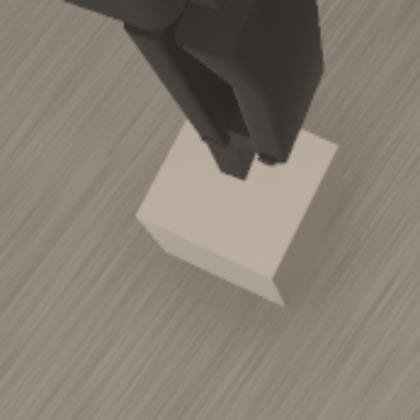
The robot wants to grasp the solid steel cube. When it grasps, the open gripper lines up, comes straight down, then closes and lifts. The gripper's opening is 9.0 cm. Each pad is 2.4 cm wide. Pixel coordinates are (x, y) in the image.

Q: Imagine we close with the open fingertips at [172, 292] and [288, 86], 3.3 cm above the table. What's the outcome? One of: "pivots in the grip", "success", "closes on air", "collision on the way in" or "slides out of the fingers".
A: success
